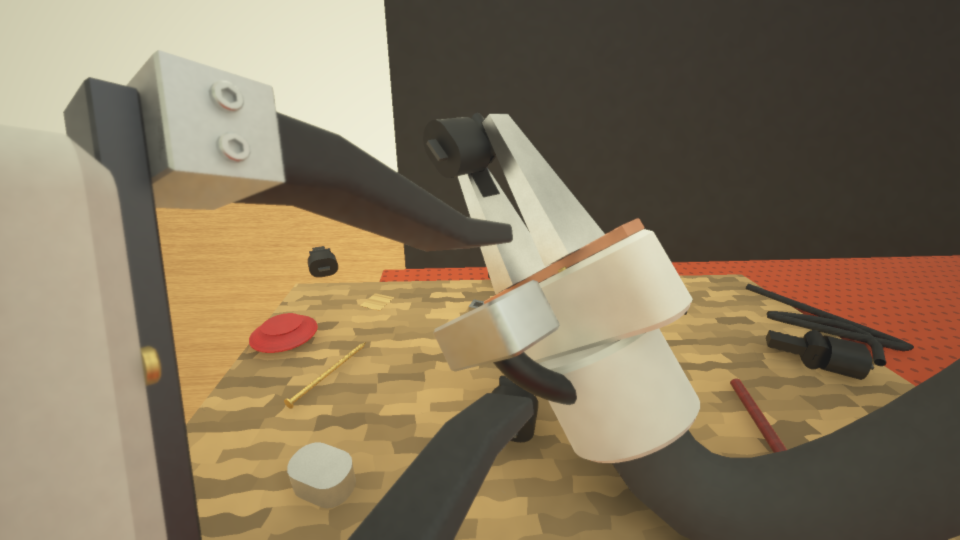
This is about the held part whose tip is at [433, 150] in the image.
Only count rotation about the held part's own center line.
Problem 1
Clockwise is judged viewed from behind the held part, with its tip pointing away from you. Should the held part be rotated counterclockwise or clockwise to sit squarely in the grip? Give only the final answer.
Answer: counterclockwise
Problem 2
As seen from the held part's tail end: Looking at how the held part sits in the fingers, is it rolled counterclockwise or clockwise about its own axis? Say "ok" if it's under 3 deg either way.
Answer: clockwise
